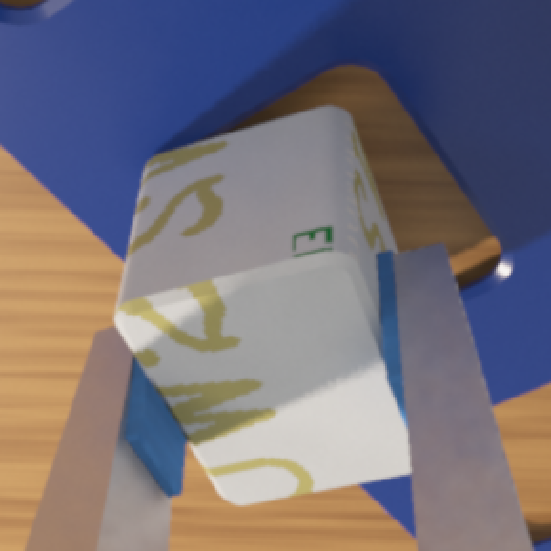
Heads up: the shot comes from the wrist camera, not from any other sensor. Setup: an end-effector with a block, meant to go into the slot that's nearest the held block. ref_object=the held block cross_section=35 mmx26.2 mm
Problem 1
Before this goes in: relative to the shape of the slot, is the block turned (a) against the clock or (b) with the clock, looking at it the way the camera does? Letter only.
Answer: b
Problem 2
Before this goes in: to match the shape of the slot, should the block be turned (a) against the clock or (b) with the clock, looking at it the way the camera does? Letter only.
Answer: a
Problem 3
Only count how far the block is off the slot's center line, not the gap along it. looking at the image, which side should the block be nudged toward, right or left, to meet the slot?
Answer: right
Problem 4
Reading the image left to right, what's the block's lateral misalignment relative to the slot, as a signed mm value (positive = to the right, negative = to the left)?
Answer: -7 mm
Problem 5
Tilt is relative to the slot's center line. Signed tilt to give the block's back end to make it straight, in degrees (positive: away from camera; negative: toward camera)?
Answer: +2°
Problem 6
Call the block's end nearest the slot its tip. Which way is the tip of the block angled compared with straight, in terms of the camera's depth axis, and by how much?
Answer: Away from the camera, 2°
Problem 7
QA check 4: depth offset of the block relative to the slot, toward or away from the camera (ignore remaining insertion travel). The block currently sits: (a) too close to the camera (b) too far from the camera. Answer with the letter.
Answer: b
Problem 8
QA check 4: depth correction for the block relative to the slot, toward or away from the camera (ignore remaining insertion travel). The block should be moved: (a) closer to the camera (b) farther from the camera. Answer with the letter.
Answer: a
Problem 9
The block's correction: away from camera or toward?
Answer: Toward the camera.
